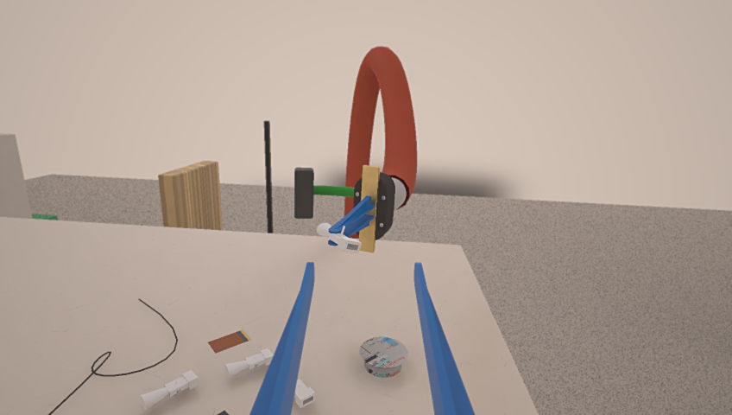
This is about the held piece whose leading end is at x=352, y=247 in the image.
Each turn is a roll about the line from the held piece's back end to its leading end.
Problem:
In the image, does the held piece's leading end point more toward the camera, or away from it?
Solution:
Toward

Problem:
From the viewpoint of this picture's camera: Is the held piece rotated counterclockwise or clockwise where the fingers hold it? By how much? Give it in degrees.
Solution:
19 deg clockwise
